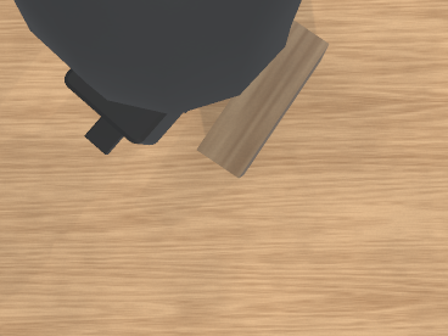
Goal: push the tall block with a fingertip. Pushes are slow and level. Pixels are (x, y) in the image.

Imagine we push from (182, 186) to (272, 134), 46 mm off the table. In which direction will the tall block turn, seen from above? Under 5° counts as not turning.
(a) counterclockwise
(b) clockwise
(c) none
a
